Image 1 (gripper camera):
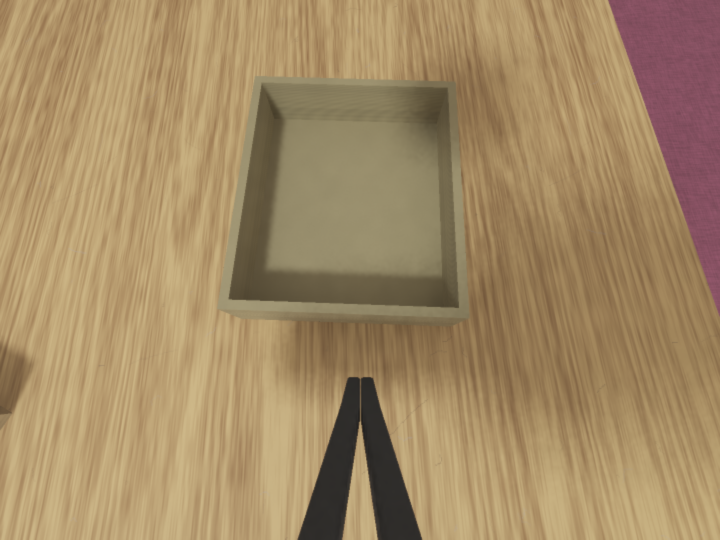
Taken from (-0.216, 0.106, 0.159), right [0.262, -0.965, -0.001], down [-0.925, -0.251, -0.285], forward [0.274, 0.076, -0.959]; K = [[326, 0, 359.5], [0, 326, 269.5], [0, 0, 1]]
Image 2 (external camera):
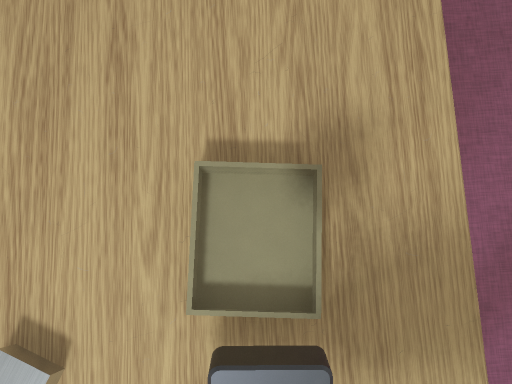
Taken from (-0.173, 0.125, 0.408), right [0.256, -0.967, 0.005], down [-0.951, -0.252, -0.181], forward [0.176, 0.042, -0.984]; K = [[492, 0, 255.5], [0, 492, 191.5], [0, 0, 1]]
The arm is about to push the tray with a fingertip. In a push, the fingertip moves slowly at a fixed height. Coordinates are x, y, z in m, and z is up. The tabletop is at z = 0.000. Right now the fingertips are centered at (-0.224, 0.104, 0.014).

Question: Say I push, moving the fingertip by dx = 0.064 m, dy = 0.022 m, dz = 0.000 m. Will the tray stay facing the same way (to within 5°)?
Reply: Yes.
